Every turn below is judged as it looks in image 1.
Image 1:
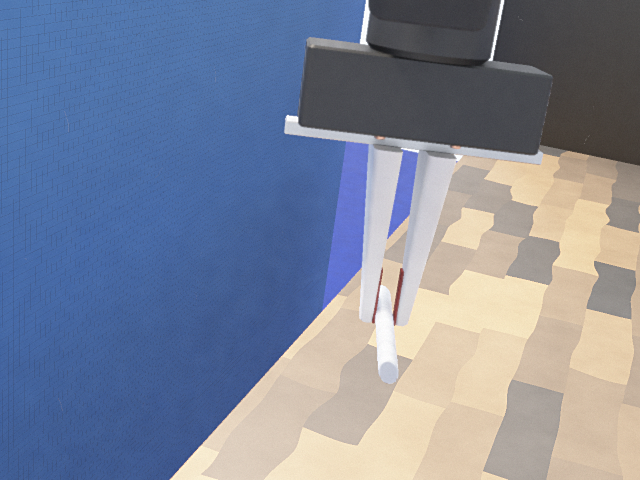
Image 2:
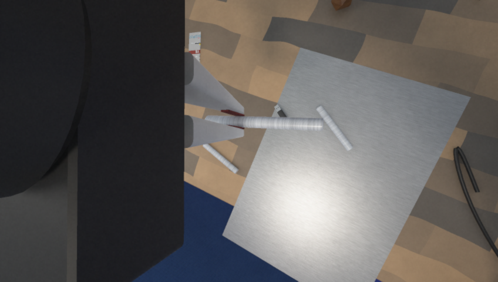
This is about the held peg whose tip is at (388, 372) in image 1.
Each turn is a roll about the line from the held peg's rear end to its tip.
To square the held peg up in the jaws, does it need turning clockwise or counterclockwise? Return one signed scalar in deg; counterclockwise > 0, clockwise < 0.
-21
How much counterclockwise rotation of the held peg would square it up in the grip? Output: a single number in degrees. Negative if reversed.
-21
